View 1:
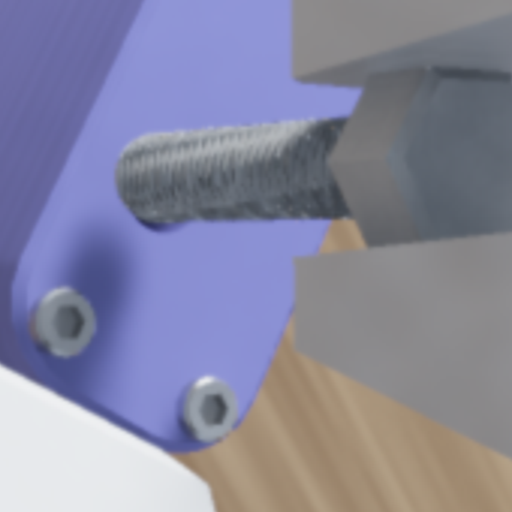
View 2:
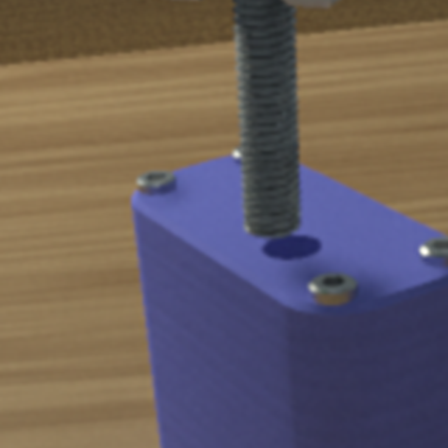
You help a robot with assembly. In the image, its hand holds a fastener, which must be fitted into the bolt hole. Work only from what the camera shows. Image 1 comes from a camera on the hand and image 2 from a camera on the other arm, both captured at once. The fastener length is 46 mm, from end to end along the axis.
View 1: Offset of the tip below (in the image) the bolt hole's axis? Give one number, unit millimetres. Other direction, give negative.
-1.1

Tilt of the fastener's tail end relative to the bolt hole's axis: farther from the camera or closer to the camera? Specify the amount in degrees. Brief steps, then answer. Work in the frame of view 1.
Tip at (151, 178)
30 mm back along its center line: (342, 168)
If it were straight, that would be at (357, 144)
The difference has a component of 17.2 px closer to the camera
At about 10.37 px/mm, that's 17.2 / 10.37 = 1.7 mm
Its tail end leans asin(1.7 / 30) = 3° that way, so its tip points farther from the camera
Answer: Closer, 3°

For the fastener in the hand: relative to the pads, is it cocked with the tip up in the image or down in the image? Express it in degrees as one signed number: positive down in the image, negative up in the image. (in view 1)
-4

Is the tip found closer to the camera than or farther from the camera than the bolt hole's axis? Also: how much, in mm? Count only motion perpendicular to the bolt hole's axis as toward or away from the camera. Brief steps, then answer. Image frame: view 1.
View 1: tip at (151, 178), bolt hole at (163, 188)
View 2: tip at (272, 226), bolt hole at (291, 247)
Let g be the gap along the axis, d the offset away from view 1's camera, and s the offset downward in view 1
s ≈ -1.1 mm
In view 1 it looks -0.9 mm out along the axis: 0.53 g + 0.85 d + 0.01 s = -0.9
In view 2 it looks 3.0 mm out along the axis: 0.91 g + 0.38 d - 0.14 s = 3.0
Solving: g = 4.8 mm, d = -4.1 mm
Answer: Closer, 4.1 mm
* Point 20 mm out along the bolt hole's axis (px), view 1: (288, 169)
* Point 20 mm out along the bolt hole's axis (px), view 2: (283, 108)
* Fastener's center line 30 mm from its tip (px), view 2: (264, 10)
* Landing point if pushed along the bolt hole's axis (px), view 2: (274, 258)
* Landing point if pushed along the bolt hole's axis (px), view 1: (125, 182)

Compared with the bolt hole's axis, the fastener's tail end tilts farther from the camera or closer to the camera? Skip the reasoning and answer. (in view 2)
Closer

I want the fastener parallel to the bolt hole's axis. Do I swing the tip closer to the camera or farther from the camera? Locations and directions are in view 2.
Closer

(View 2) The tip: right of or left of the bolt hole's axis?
Left

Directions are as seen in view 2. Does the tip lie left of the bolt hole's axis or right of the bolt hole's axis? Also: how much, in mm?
Left, 2.4 mm
